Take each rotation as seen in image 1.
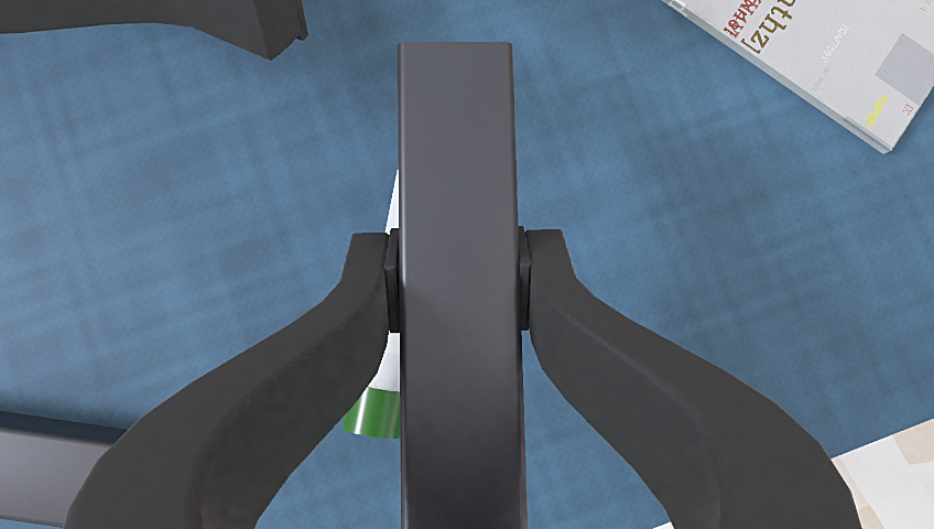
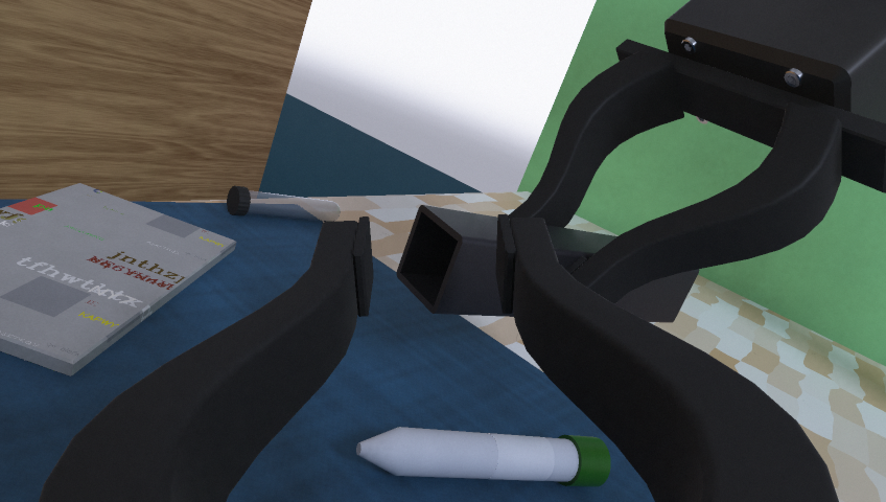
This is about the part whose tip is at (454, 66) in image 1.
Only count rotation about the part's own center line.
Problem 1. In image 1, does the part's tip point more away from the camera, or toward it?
away
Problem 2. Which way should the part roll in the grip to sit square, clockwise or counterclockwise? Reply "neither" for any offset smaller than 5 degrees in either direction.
neither
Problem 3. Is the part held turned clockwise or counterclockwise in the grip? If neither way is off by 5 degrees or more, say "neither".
neither
